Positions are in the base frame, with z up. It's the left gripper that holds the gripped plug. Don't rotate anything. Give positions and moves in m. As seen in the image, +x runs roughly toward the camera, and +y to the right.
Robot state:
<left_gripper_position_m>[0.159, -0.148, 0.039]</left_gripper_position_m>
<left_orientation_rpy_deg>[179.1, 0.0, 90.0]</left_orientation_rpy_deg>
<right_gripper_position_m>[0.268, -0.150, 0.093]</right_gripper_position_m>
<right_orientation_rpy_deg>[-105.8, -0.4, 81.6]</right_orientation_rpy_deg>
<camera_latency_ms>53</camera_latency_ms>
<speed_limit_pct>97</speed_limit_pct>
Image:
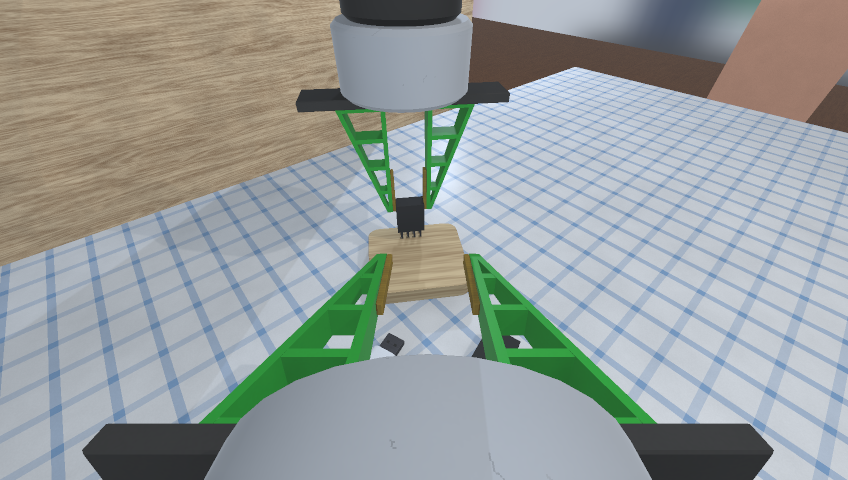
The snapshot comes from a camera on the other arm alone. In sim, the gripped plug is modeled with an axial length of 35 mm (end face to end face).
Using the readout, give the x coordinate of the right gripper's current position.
0.268 m
